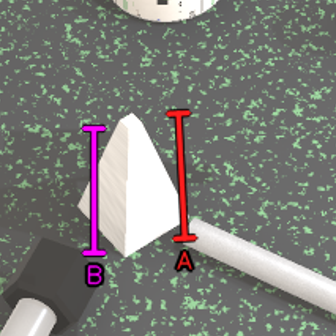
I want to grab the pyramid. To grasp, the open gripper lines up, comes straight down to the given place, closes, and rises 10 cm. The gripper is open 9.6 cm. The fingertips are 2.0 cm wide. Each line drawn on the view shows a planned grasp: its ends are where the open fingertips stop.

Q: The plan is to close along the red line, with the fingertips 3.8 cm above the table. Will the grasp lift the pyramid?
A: No
